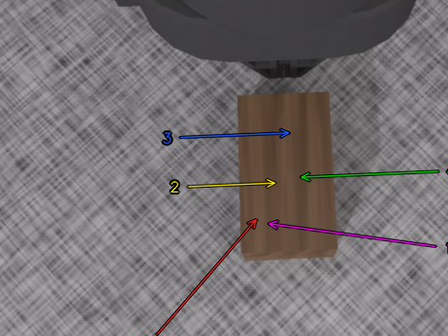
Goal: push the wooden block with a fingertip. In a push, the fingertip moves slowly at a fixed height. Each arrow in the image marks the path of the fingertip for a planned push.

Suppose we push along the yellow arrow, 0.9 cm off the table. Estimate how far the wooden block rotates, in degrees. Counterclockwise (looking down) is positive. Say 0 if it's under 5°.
0
